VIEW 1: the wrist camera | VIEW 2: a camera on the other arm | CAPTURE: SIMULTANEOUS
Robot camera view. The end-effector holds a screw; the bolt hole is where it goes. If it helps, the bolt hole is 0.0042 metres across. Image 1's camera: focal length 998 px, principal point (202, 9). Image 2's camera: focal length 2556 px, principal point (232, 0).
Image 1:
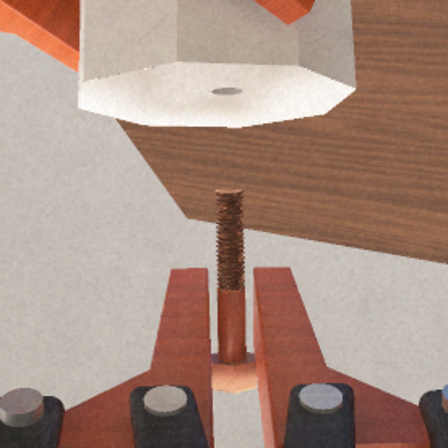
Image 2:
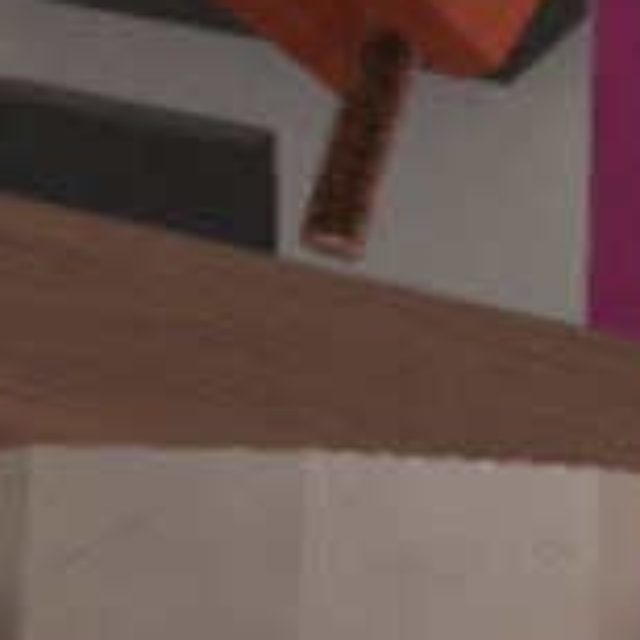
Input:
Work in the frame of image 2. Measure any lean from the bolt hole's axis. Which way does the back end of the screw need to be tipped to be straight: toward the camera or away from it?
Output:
The back end needs to be tipped toward the camera.
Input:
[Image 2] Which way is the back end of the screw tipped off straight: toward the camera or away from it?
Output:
The back end is tipped away from the camera.
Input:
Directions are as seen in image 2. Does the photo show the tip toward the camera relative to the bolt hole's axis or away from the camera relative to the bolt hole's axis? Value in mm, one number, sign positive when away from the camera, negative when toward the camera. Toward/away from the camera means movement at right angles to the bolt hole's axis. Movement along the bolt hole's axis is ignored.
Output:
3
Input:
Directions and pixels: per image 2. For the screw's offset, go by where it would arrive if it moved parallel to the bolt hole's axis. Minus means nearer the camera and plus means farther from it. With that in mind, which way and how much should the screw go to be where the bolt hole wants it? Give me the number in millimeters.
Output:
-3 mm
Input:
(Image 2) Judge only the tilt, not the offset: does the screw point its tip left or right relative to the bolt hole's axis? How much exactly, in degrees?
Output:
Left, 14 degrees
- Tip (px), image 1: (229, 188)
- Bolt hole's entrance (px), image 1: (227, 91)
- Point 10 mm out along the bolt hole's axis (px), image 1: (228, 164)
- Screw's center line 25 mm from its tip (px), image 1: (232, 374)
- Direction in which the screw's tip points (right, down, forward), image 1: [-0.02, -1.00, 0.04]
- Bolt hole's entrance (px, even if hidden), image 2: (240, 465)
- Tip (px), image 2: (328, 250)
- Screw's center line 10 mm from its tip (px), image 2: (376, 91)
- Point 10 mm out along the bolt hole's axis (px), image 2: (248, 284)
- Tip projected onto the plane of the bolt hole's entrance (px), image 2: (320, 470)
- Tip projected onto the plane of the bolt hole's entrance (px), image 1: (227, 100)
